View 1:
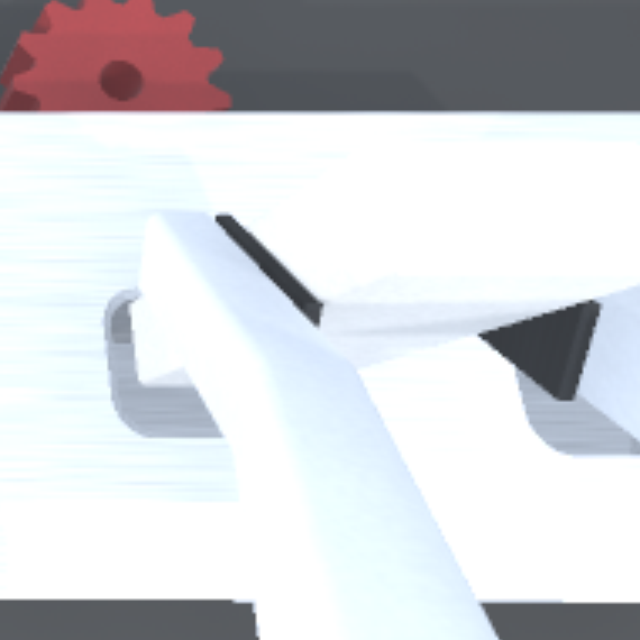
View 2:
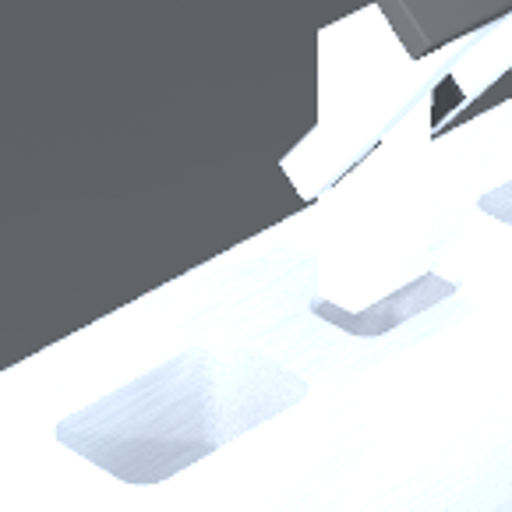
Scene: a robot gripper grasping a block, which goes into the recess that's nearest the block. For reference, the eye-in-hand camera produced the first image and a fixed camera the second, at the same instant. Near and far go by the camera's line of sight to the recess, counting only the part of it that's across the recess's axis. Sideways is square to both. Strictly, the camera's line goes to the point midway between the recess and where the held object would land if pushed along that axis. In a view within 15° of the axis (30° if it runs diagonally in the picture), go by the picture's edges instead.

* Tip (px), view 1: (218, 343)
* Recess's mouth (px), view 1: (226, 360)
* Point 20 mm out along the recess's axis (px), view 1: (295, 332)
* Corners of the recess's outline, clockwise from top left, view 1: (110, 296), (323, 297), (347, 428), (125, 427)
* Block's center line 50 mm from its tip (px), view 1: (442, 241)
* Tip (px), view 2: (373, 283)
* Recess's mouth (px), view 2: (385, 294)
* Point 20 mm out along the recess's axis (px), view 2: (386, 211)
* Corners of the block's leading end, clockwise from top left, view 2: (316, 294), (391, 252), (429, 271), (354, 314)
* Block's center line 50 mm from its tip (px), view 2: (375, 68)
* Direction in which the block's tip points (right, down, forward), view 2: [0.02, 0.79, 0.62]
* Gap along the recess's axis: 2.7 mm
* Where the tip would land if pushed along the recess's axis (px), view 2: (373, 293)
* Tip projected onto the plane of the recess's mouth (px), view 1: (210, 346)
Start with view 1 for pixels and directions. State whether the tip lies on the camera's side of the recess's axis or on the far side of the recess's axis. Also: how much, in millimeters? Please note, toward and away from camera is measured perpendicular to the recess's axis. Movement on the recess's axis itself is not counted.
Camera's side, 0.9 mm
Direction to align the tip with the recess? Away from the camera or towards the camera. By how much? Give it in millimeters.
Away, 0.9 mm
